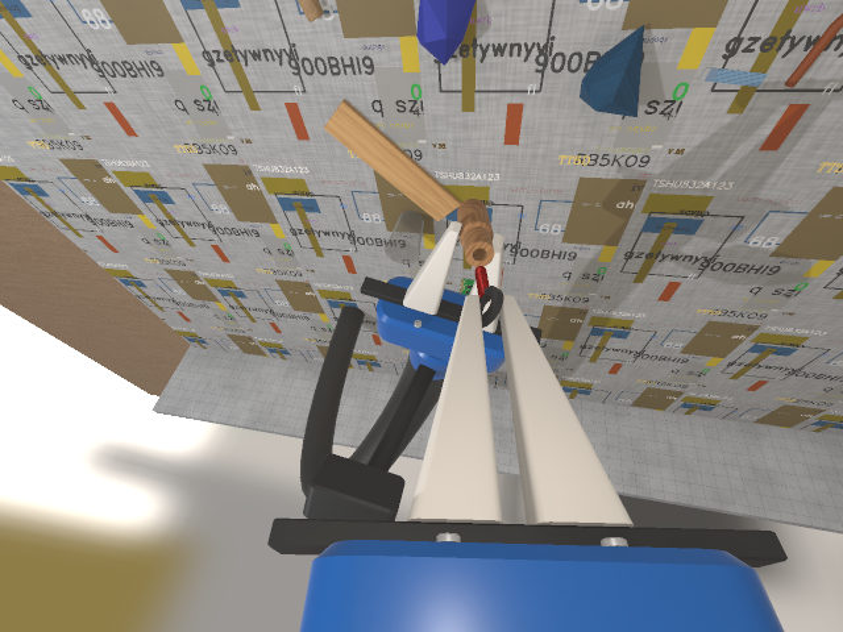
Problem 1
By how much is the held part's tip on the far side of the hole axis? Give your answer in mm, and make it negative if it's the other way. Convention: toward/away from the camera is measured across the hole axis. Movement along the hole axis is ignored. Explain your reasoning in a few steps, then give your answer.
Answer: Tip at x=480, y=270, hole at x=479, y=254
Gap along the axis ≈ 5.2 mm
Pushed straight in, it lands at x=479, y=264
Its miss has a component of 9.2 px away from the camera
Scale that way ≈ 2.04 px/mm
Offset = 9.2 / 2.04 = 4.5 mm
Final answer: 4.5
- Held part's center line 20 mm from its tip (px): x=485, y=299
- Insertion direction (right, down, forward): [0.03, -0.62, 0.79]
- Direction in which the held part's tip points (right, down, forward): [0.02, -0.64, 0.77]
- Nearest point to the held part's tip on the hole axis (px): x=480, y=260
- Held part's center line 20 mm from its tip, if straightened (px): x=485, y=298
